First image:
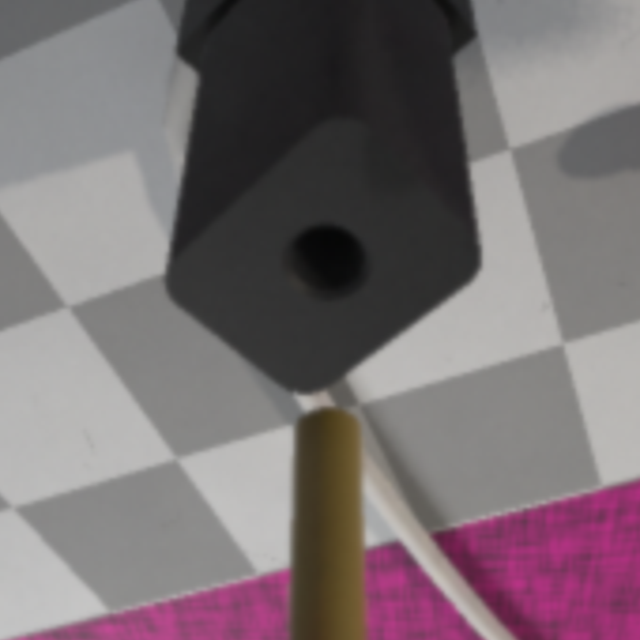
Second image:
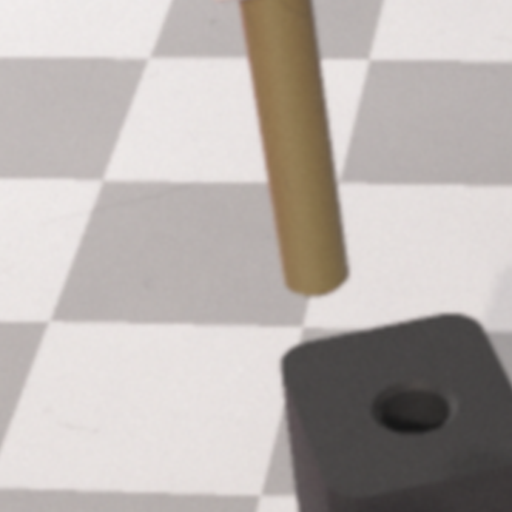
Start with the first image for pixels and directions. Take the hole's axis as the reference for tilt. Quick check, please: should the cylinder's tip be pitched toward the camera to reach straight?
No

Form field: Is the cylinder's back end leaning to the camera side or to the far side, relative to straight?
The back end leans 2° to the far side.

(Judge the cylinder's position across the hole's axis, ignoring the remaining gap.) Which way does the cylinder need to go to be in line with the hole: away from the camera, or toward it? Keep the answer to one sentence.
It needs to go toward the camera.

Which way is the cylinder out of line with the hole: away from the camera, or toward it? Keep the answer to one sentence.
It is out of line away from the camera.
